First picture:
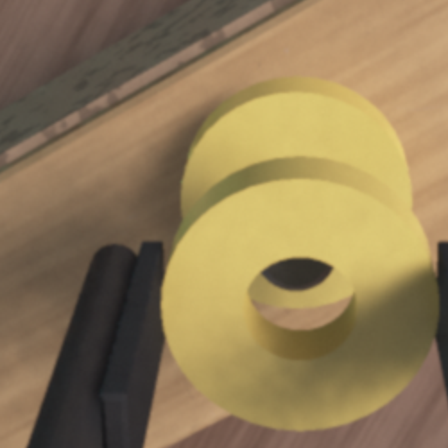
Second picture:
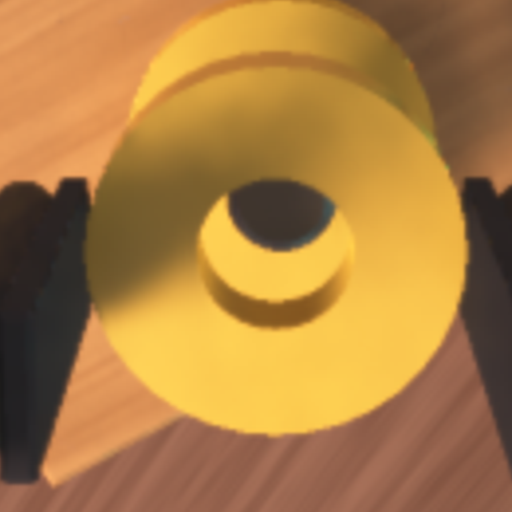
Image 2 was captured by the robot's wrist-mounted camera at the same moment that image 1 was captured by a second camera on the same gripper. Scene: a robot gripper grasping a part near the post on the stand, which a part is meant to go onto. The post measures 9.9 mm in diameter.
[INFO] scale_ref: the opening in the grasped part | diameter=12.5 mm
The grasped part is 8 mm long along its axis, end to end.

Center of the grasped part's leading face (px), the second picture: [275, 229]
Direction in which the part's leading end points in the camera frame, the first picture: [0.00, -0.38, 0.93]
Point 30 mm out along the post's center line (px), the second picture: [283, 307]
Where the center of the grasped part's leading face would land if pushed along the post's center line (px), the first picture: [300, 254]
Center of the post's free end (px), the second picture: [281, 201]
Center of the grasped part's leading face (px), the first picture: [300, 280]
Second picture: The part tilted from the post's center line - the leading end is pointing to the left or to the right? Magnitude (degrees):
0 degrees
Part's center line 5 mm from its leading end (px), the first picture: [300, 299]
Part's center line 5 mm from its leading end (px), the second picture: [275, 245]
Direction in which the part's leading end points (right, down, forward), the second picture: [0.00, -0.21, 0.98]
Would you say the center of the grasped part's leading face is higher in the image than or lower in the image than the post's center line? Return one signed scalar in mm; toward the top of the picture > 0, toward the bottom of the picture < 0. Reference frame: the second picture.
-0.4
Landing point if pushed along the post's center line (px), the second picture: [275, 206]
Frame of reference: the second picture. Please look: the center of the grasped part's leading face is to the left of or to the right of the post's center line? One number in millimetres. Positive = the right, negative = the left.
-0.5
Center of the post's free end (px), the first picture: [295, 257]
